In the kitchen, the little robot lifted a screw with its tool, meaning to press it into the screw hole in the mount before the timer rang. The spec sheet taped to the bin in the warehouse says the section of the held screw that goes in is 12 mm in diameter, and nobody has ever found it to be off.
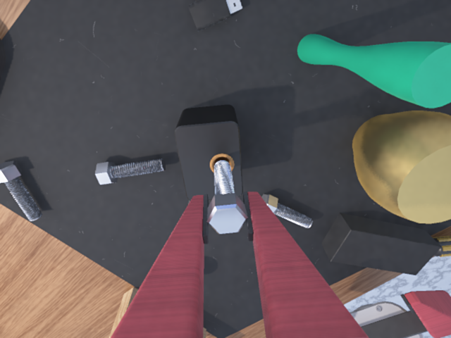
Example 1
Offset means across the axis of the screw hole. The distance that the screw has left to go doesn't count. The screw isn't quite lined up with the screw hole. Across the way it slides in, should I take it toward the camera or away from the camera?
away

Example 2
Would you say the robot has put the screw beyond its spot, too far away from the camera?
No

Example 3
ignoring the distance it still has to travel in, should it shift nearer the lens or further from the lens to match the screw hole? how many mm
further from the lens, 1.8 mm
